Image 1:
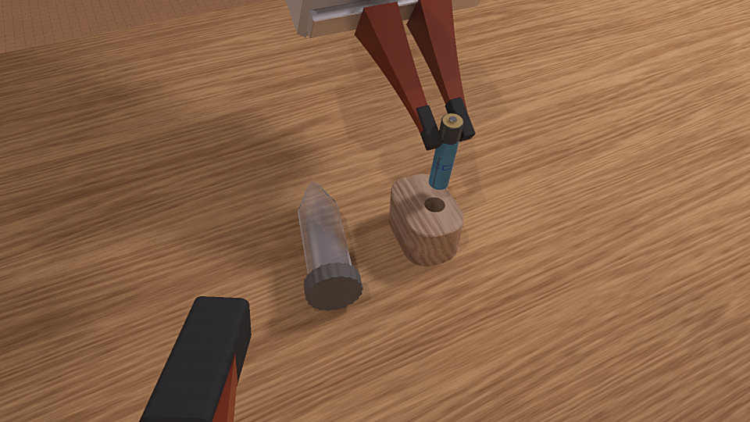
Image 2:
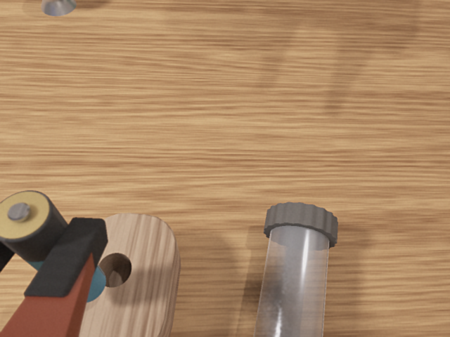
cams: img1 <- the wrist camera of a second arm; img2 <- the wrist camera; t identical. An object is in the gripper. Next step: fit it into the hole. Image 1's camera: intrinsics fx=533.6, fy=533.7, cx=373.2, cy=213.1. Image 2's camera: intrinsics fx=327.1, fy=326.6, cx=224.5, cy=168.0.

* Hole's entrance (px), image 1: x=434, y=204
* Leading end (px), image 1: x=438, y=182
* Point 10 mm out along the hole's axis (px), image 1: x=436, y=191
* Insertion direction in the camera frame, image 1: [-0.02, 0.68, 0.73]
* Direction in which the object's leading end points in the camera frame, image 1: [-0.05, 0.61, 0.79]
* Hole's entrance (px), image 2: x=114, y=269
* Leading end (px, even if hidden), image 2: x=87, y=284
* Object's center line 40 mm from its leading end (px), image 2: x=30, y=223
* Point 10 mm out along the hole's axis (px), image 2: x=106, y=261
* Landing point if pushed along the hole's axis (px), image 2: x=96, y=289
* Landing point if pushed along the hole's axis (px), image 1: x=436, y=194
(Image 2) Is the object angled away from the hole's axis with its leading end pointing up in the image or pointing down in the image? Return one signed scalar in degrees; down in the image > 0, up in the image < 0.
6
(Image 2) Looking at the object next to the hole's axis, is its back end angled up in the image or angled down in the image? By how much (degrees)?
Up, 6°
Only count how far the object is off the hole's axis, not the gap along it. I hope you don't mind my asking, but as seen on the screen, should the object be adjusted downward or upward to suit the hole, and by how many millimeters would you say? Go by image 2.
Upward, 6.2 mm
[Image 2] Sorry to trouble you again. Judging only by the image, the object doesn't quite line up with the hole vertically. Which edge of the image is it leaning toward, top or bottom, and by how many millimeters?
Bottom, 6.2 mm
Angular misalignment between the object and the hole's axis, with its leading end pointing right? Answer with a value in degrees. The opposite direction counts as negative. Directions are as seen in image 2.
-1
